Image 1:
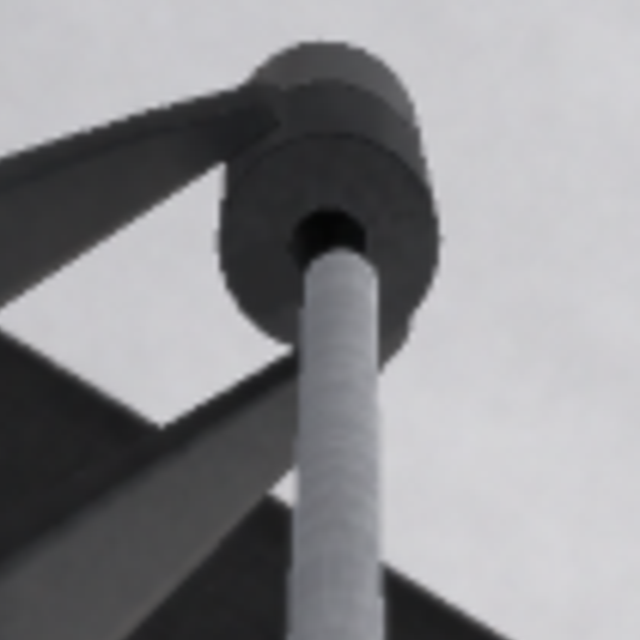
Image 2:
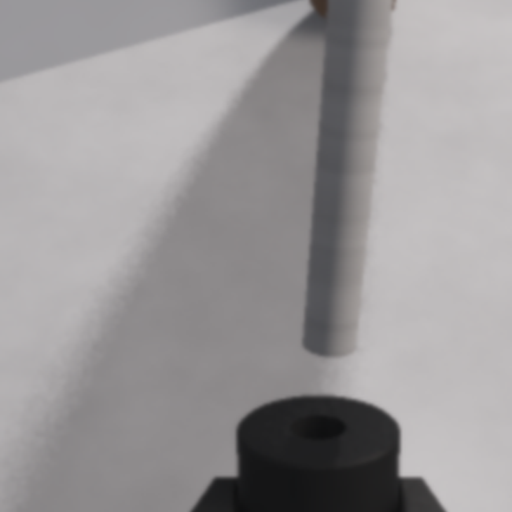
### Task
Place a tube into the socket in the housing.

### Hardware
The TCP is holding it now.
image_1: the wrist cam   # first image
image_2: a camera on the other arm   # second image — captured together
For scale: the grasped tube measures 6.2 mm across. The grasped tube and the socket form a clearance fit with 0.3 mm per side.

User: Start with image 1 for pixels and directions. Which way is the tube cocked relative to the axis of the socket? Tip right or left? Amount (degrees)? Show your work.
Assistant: Tip at (340, 286)
50 mm back along its center line: (336, 544)
If it were straight, that would be at (353, 472)
The difference has a component of 15.6 px left
At about 14.42 px/mm, that's 15.6 / 14.42 = 1.1 mm
Its tail end leans asin(1.1 / 50) = 1° that way, so its tip points right
=> right, 1 degree
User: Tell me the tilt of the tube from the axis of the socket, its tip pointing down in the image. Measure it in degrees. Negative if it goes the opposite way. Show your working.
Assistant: Tip at (340, 286)
50 mm back along its center line: (336, 544)
If it were straight, that would be at (353, 472)
The difference has a component of 73.0 px down in the image
At about 13.7 px/mm, that's 73.0 / 13.7 = 5.3 mm
Its tail end leans asin(5.3 / 50) = 6° that way, so its tip points up in the image
=> -6
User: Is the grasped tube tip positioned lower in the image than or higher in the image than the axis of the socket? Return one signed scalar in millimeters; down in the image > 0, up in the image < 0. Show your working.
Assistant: Tip at (340, 286), socket at (329, 246)
Gap along the axis ≈ 10.4 mm
Pushed straight in, it lands at (338, 256)
Its miss has a component of 10.1 px down in the image
Scale that way ≈ 11.25 px/mm
Offset = 10.1 / 11.25 = 0.9 mm
=> +0.9
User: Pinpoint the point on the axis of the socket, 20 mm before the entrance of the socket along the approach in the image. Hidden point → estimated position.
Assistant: (332, 305)
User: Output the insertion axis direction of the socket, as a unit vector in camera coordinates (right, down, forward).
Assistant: [0.00, -0.48, 0.87]
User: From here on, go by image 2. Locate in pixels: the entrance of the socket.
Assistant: (318, 427)
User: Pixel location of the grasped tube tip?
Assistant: (329, 345)
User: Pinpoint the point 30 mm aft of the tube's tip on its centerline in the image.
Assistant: (353, 76)
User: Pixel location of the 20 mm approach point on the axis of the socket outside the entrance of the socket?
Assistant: (318, 264)
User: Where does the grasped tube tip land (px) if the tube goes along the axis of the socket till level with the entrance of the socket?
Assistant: (328, 426)
